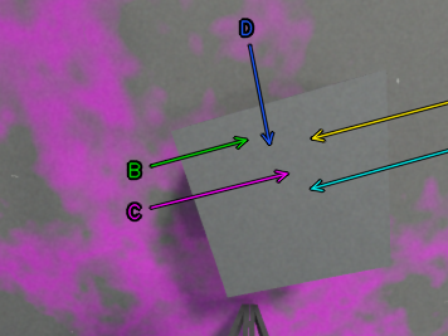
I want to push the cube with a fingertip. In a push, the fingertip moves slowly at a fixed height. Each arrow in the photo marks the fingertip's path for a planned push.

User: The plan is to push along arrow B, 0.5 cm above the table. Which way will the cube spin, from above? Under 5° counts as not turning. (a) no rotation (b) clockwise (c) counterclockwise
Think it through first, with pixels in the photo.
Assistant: The push goes from (151, 166) to (246, 140).
In the photo, it goes mostly right.
The center of mass is at (283, 183). Projected to the push's height, it's at (279, 171).
The push's line passes above the center of mass.
Pushing right, above the center of mass, turns it clockwise.
Answer: b
